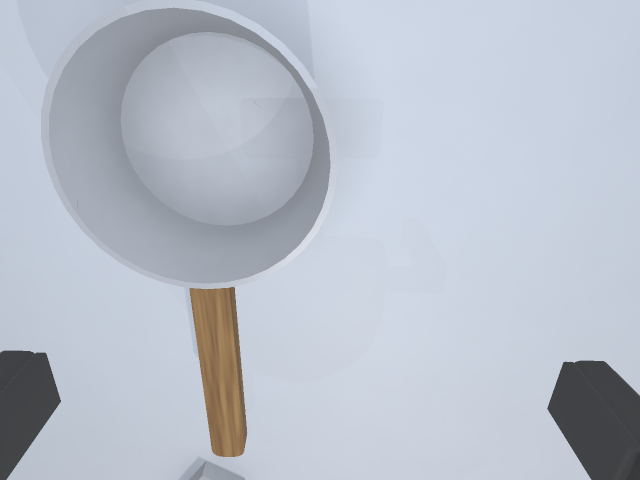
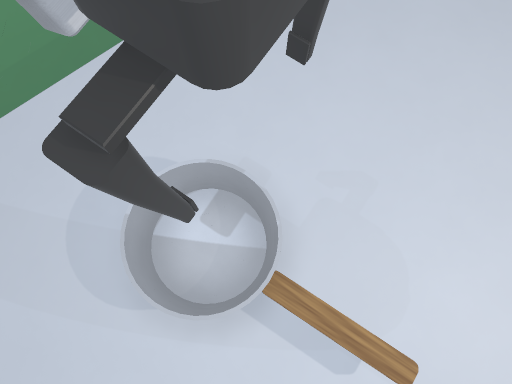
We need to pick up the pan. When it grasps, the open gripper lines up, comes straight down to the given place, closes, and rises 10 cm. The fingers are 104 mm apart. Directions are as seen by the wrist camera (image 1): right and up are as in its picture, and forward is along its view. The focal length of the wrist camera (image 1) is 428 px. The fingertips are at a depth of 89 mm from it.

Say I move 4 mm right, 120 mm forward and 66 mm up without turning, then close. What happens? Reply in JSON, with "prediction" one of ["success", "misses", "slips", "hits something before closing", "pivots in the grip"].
{"prediction": "pivots in the grip"}

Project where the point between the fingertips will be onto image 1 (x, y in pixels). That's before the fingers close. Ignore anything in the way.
(322, 164)

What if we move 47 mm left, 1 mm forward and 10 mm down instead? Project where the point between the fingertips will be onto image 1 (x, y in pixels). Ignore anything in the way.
(84, 426)

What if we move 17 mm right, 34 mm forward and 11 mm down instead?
(370, 379)
